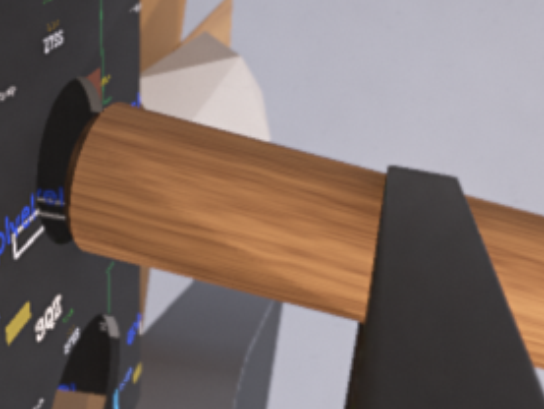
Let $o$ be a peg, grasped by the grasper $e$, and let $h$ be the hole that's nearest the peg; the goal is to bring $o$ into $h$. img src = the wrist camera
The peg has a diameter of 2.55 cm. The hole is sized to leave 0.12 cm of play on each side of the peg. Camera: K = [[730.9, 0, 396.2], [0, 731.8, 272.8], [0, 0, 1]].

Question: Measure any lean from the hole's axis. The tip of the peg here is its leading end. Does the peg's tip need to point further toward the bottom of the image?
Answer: Yes
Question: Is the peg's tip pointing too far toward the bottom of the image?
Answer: No
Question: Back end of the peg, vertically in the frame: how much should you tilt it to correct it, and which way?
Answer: 5°, up
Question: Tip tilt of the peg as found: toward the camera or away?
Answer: As found, the tip is tilted 2° away from the camera.
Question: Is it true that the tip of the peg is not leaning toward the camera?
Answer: Yes
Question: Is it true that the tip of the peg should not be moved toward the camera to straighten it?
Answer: No
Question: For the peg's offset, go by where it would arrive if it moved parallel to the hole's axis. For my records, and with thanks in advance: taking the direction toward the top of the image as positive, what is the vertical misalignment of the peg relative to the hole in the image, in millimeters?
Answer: -1.4 mm
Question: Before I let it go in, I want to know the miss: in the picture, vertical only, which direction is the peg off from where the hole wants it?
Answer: Down
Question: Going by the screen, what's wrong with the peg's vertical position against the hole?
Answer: It's low
